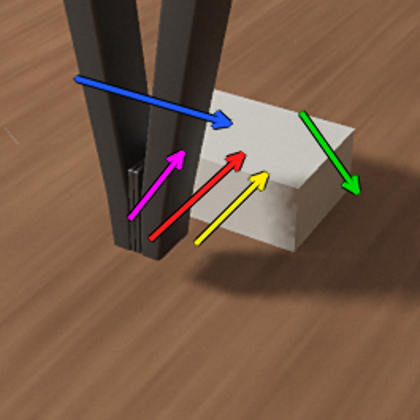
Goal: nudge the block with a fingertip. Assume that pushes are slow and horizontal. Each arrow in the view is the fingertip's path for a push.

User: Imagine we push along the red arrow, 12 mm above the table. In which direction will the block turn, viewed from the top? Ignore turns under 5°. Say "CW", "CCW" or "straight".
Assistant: straight
